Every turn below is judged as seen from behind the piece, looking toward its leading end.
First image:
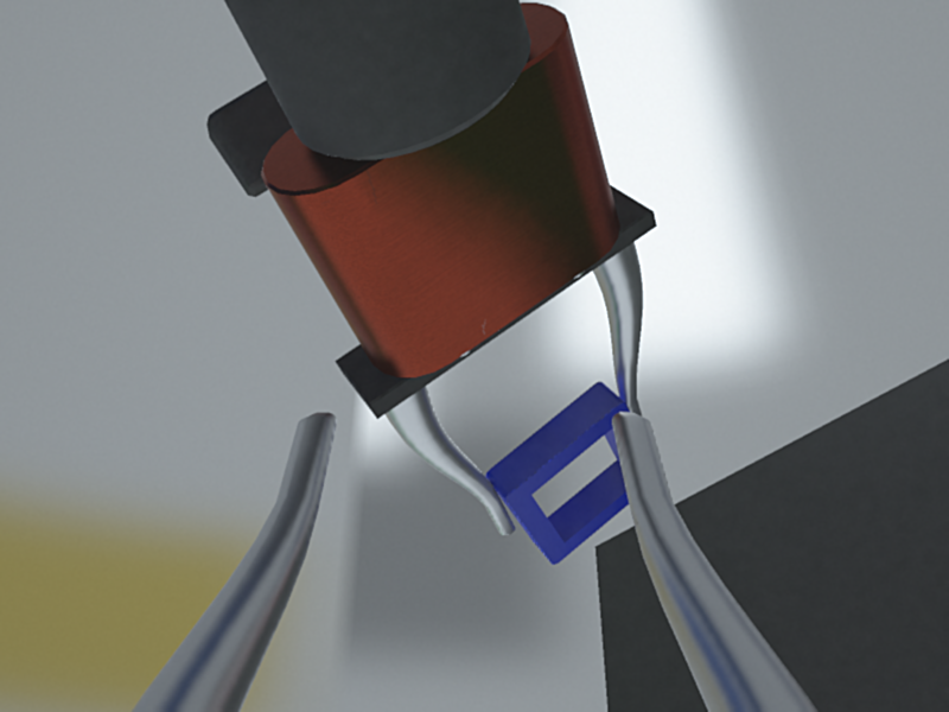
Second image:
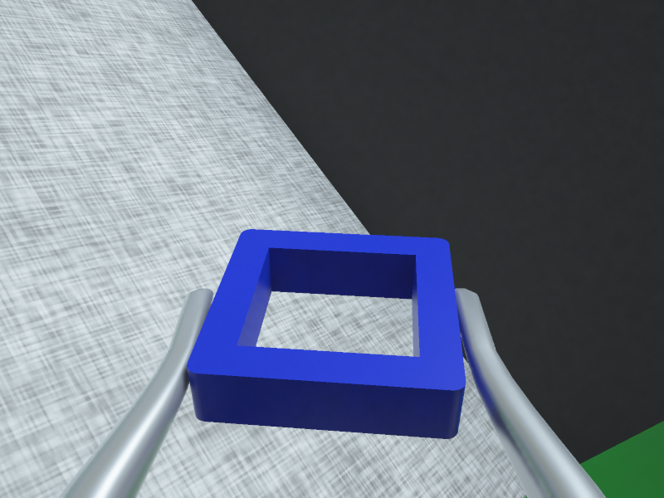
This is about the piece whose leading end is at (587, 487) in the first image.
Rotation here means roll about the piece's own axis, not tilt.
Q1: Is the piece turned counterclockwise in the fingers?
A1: no
